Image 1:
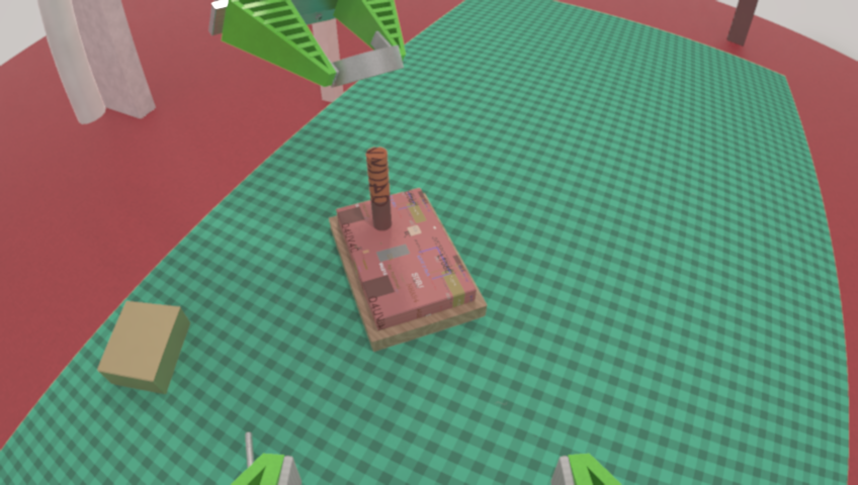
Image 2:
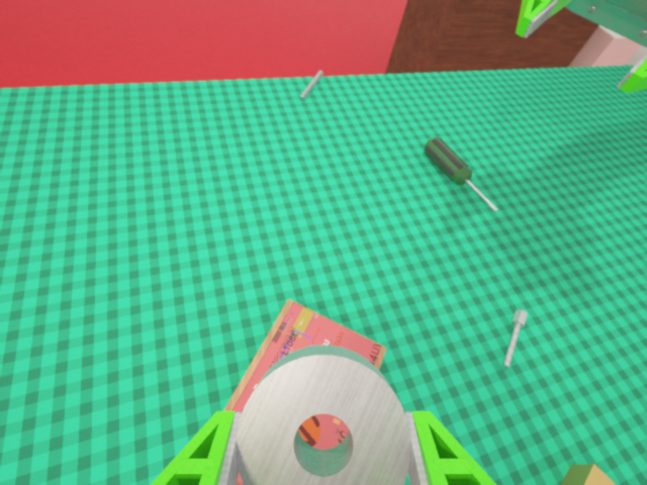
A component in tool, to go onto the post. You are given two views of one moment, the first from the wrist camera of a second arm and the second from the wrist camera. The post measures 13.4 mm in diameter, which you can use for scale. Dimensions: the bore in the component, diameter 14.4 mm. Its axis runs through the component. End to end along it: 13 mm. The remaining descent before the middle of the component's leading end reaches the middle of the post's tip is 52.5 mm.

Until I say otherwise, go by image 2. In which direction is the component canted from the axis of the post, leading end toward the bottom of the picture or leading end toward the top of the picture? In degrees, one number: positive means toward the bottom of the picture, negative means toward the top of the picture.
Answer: -28

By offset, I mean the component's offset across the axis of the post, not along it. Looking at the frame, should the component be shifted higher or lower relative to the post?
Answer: Higher

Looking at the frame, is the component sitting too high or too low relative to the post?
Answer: Too low

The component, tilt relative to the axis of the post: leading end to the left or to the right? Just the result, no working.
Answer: Right

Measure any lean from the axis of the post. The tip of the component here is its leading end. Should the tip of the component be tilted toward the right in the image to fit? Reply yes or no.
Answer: no
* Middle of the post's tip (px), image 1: (376, 153)
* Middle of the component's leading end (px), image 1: (367, 77)
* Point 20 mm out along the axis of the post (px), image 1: (374, 126)
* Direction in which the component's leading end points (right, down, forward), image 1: [0.24, 0.90, 0.36]
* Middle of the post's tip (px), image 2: (304, 430)
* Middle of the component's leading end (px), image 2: (323, 422)
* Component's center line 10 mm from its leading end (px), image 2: (323, 438)
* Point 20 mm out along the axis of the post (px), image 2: (310, 423)
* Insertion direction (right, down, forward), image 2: [-0.15, 0.55, 0.82]
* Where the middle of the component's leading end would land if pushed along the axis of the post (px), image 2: (303, 439)
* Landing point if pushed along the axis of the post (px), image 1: (373, 150)

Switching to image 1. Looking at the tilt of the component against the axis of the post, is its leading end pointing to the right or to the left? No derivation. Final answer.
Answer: Right

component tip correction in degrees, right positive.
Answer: -11
